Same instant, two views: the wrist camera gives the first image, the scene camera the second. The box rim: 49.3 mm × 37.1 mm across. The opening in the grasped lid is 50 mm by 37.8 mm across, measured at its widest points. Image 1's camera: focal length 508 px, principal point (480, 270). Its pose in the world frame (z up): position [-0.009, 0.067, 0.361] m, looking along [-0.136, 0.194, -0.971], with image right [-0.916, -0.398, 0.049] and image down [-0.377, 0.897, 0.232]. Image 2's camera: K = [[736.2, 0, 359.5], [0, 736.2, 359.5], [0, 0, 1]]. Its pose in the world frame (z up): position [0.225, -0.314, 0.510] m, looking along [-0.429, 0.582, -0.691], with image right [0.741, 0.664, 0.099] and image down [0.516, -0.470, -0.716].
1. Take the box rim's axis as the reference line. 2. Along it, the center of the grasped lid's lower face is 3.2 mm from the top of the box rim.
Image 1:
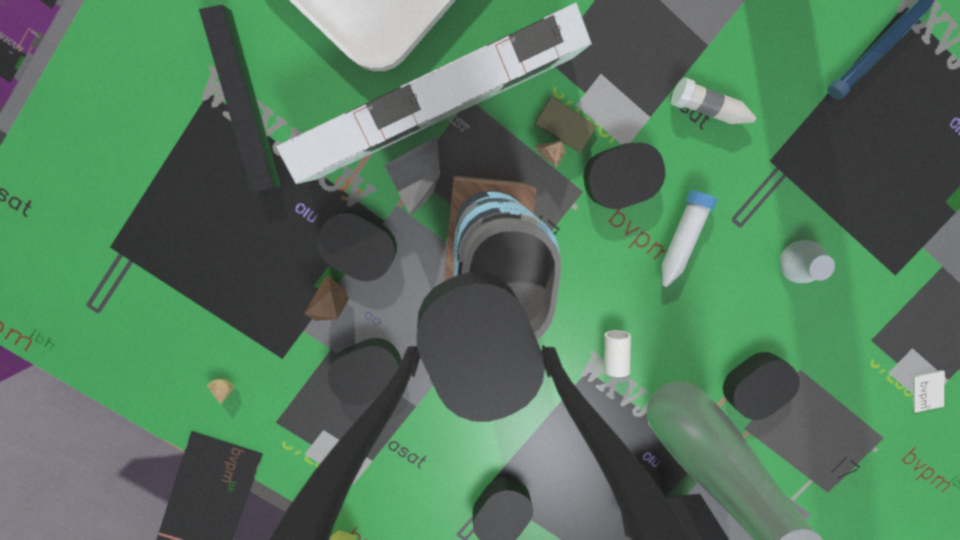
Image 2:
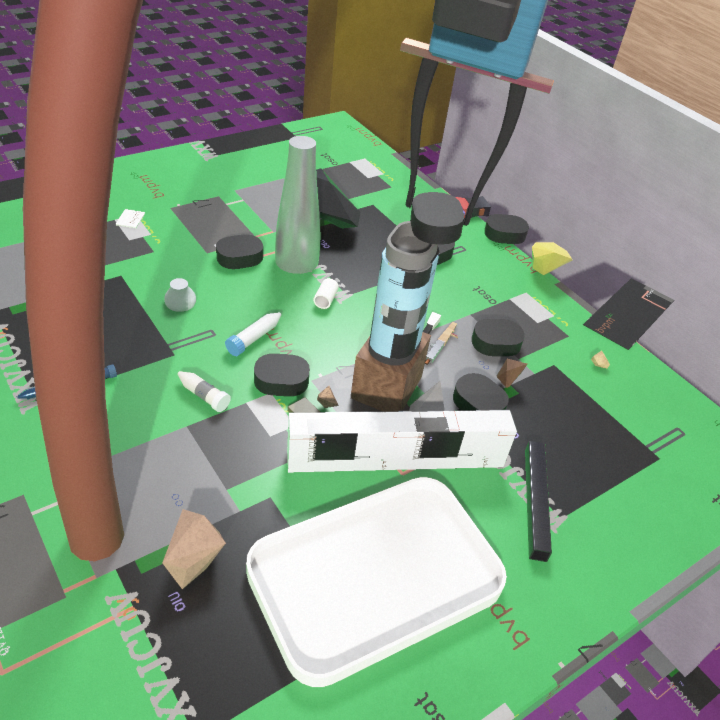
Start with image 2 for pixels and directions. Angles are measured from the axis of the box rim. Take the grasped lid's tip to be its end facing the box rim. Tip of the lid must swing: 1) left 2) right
1
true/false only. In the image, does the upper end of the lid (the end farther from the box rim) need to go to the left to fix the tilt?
false
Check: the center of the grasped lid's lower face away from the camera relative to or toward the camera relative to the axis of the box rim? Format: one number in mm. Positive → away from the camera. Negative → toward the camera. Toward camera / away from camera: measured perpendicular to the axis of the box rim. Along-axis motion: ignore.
16.9
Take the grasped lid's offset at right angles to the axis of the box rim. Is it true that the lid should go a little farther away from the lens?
No
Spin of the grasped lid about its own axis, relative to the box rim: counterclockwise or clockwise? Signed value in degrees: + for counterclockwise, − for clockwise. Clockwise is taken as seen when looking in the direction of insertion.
28
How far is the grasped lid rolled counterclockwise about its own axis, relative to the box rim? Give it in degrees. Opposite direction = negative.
28
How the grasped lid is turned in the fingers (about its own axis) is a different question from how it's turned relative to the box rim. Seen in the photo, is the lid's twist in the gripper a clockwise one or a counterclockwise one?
It's a counterclockwise twist.
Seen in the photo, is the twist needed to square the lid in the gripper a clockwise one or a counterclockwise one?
It's a clockwise twist.
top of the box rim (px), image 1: (510, 287)
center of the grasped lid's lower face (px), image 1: (477, 337)
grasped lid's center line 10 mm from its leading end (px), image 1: (480, 347)
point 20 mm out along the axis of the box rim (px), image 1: (516, 302)
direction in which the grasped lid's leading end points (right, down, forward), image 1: [-0.10, -0.23, 0.97]
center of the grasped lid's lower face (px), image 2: (435, 226)
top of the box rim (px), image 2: (413, 237)
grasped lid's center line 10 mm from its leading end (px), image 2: (436, 216)
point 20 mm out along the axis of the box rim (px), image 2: (417, 216)
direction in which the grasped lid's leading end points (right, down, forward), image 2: [-0.05, 0.73, 0.68]
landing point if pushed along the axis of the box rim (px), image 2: (434, 229)
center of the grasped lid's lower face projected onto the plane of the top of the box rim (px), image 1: (476, 334)
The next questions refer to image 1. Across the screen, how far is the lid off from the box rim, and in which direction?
16.9 mm to the left
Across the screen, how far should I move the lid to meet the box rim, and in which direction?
16.9 mm to the right
